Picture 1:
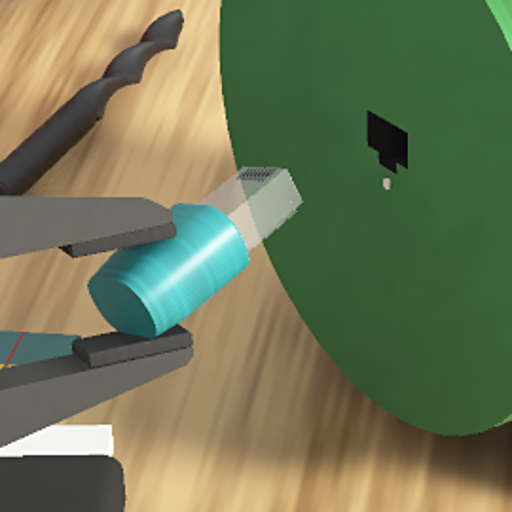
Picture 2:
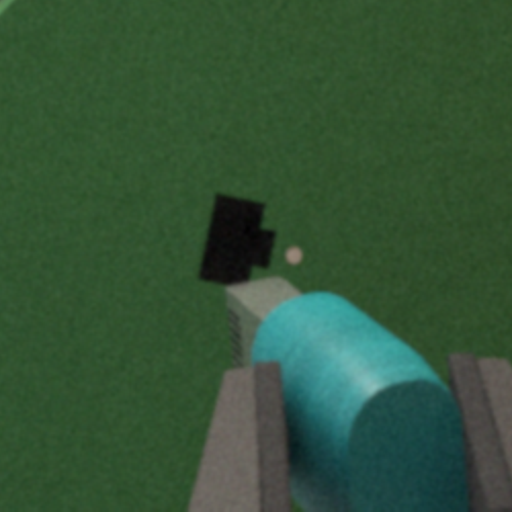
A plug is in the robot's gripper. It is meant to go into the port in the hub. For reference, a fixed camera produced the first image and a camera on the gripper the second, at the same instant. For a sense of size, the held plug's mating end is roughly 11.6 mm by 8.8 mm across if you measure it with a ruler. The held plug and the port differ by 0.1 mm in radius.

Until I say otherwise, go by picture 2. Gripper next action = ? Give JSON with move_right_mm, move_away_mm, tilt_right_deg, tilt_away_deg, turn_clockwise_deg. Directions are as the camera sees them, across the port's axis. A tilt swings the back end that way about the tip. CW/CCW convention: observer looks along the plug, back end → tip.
{"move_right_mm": -1.3, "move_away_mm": -0.9, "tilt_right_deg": -18, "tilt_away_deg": 6, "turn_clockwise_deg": 17}
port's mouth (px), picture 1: [387, 139]
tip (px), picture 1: [274, 183]
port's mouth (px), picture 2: [231, 241]
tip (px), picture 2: [256, 333]
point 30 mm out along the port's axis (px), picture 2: [249, 363]
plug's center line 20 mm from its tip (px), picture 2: [332, 405]
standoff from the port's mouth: 23 mm
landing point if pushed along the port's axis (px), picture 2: [242, 246]
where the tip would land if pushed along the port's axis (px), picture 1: [386, 146]

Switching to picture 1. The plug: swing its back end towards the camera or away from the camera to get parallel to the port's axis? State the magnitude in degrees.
3 degrees away

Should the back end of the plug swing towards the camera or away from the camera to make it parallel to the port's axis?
away
